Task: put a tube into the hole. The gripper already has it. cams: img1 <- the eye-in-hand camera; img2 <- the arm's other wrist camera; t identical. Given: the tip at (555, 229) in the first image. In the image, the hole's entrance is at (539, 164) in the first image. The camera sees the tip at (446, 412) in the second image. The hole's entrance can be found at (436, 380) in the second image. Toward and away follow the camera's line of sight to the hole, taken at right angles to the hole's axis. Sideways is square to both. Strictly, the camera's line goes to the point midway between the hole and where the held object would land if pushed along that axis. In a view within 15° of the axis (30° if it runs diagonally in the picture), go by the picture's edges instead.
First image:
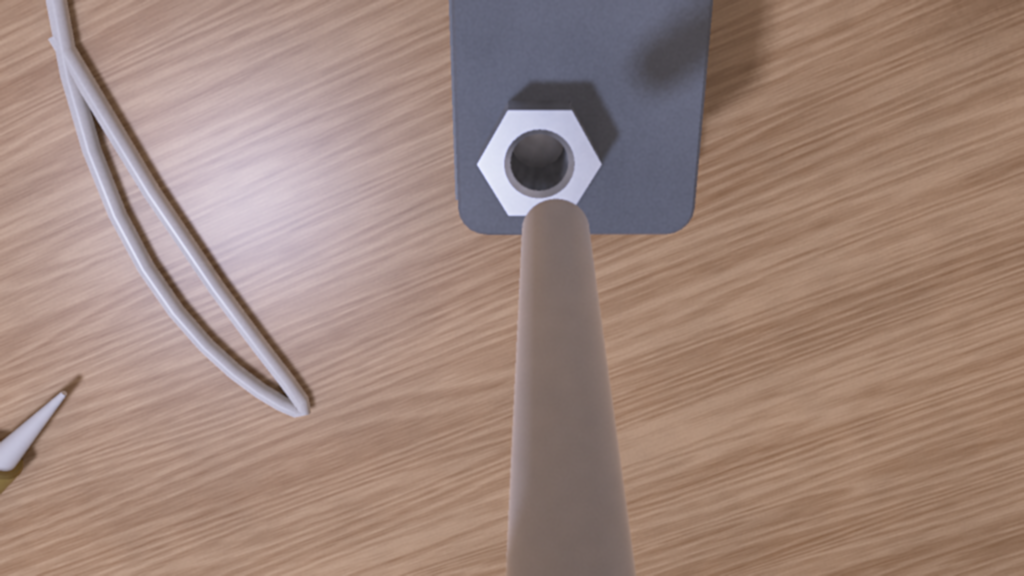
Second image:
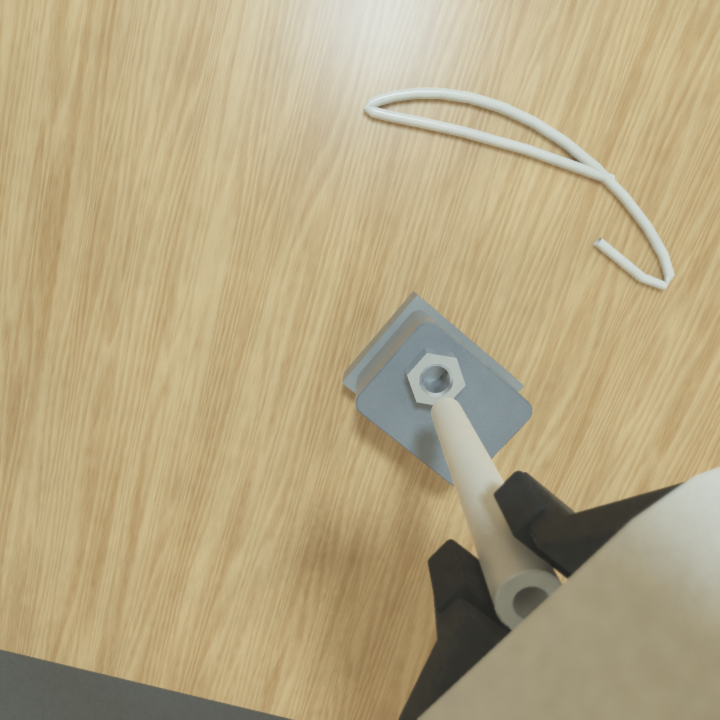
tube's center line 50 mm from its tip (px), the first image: (562, 385)
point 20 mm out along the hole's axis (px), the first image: (541, 190)
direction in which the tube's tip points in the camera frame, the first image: [0.02, -0.46, 0.89]
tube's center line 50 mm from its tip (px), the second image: (467, 459)
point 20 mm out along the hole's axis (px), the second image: (442, 392)
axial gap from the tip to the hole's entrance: 42.3 mm
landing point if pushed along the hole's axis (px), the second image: (432, 382)
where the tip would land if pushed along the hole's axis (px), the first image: (548, 167)
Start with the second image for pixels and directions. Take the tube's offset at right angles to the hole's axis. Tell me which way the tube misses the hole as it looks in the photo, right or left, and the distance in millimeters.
Left, 2.2 millimeters
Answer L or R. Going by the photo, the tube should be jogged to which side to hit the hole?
R
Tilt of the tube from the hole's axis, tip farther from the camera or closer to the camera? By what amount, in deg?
farther, 4 degrees
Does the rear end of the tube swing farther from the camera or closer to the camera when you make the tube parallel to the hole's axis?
farther
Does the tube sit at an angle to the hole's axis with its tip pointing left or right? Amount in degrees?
0 degrees
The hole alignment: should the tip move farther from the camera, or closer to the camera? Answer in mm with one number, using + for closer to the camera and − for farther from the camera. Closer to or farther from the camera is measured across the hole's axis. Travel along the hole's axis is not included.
0.2
